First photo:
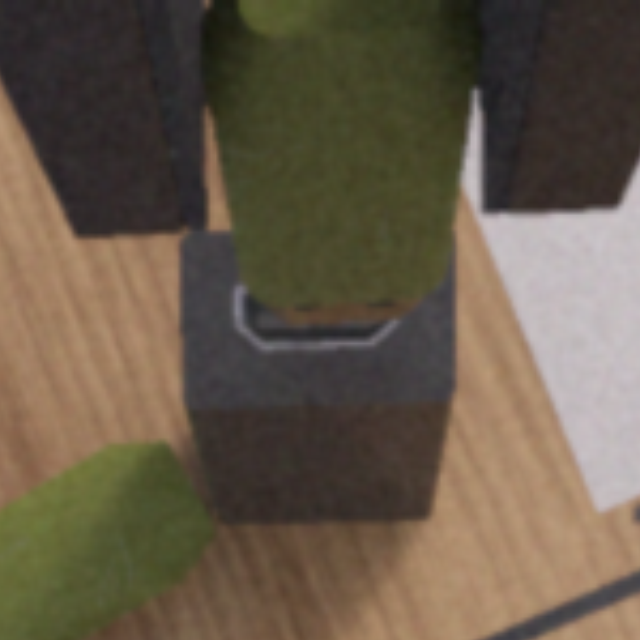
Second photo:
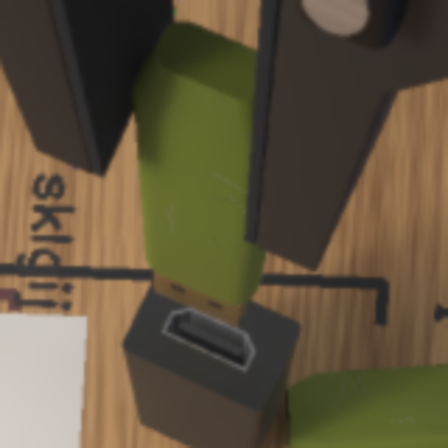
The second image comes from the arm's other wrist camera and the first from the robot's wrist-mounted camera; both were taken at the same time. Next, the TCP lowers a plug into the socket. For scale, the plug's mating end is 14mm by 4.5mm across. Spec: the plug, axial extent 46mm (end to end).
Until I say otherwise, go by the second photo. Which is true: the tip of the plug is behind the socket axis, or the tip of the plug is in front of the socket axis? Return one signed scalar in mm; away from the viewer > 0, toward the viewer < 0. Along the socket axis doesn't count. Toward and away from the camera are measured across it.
2.6
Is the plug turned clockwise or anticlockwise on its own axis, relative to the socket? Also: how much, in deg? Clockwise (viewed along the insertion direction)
1 deg anticlockwise
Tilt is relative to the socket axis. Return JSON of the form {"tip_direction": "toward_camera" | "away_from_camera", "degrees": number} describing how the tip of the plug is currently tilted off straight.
{"tip_direction": "toward_camera", "degrees": 3}
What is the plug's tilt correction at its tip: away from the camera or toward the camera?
The tip needs 3° away from the camera.
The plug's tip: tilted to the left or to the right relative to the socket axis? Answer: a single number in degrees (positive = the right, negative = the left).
-1
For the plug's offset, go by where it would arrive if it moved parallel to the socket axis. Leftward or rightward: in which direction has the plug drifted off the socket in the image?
Leftward
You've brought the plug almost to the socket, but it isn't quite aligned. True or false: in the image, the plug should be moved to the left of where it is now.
False
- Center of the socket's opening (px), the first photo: [317, 315]
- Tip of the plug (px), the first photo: [343, 297]
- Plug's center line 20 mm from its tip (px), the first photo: [342, 191]
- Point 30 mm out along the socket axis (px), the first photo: [308, 138]
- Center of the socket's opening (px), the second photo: [211, 336]
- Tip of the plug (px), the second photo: [202, 298]
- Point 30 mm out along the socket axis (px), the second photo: [214, 236]
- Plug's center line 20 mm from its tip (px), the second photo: [205, 218]
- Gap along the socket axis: 7.7 mm
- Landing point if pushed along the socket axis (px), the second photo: [202, 320]
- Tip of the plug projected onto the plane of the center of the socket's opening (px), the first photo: [344, 334]
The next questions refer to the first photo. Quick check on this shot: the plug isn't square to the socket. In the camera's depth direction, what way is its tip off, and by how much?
Away from the camera, 3°
